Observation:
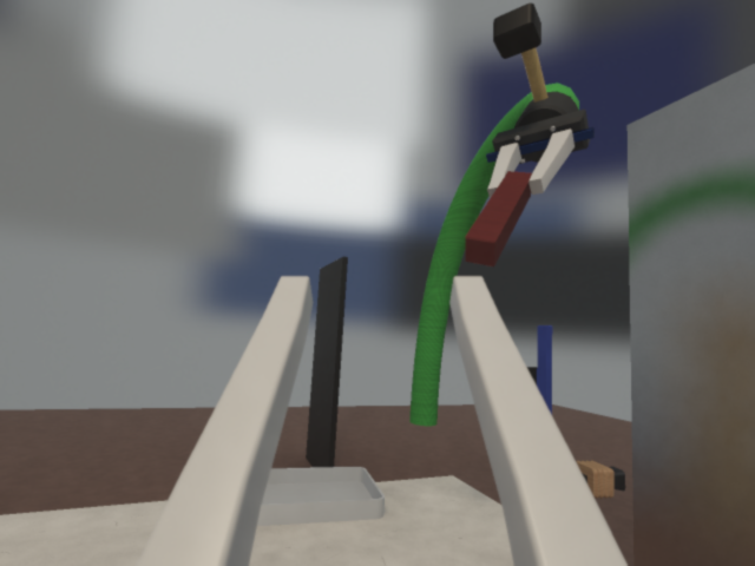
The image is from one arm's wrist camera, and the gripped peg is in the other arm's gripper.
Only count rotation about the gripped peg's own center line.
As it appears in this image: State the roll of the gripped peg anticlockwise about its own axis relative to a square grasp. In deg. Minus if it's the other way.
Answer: -17.4
